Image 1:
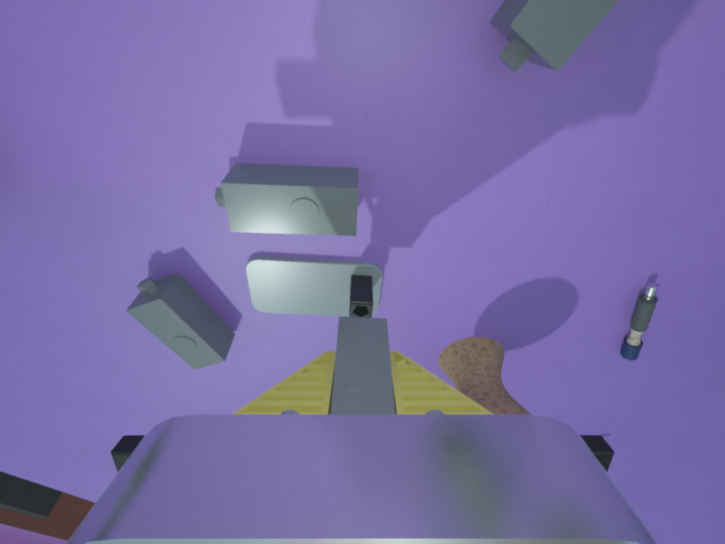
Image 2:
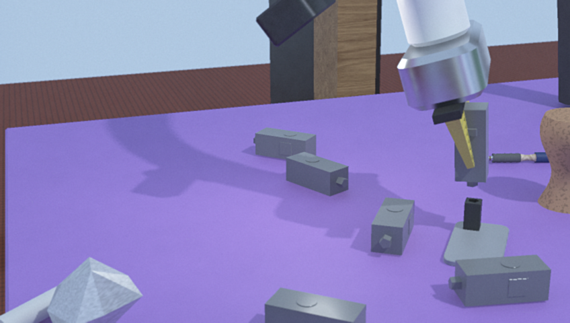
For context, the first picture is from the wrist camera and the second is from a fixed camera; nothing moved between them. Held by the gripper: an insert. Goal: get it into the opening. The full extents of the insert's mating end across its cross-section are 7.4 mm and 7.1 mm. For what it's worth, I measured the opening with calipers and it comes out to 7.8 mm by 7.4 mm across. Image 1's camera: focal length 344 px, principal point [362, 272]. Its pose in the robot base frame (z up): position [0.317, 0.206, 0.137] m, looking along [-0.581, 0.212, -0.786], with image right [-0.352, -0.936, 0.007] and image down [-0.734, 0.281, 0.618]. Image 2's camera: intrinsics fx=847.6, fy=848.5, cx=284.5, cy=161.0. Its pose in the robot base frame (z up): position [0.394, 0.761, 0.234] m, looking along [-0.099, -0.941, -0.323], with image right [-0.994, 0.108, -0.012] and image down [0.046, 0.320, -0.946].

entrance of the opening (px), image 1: [361, 311]
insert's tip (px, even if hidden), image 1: [361, 325]
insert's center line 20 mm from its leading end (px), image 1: [361, 361]
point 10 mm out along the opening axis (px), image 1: [361, 327]
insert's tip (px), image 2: [471, 185]
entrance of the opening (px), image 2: [473, 200]
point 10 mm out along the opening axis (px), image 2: [474, 186]
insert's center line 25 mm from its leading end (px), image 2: [471, 150]
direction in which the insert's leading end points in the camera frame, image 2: [0.07, 0.95, 0.31]
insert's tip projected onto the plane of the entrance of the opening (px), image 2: [470, 200]
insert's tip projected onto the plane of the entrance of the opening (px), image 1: [361, 308]
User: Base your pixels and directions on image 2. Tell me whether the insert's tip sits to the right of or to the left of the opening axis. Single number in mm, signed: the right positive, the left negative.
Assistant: -2
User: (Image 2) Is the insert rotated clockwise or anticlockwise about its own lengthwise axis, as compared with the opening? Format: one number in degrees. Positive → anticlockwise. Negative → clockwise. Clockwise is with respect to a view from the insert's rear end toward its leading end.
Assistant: 1
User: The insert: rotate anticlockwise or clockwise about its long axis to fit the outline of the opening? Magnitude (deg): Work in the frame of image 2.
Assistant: 1° clockwise
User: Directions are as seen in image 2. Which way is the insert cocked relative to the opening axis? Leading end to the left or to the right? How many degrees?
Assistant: 4° right
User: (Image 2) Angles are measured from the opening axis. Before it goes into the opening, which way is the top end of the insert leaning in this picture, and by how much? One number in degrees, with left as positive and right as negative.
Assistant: 4°
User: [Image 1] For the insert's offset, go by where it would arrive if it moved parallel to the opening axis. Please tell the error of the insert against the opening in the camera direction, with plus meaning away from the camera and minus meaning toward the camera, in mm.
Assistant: -2 mm
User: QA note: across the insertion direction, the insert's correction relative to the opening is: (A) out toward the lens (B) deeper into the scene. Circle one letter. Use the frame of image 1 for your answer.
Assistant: B
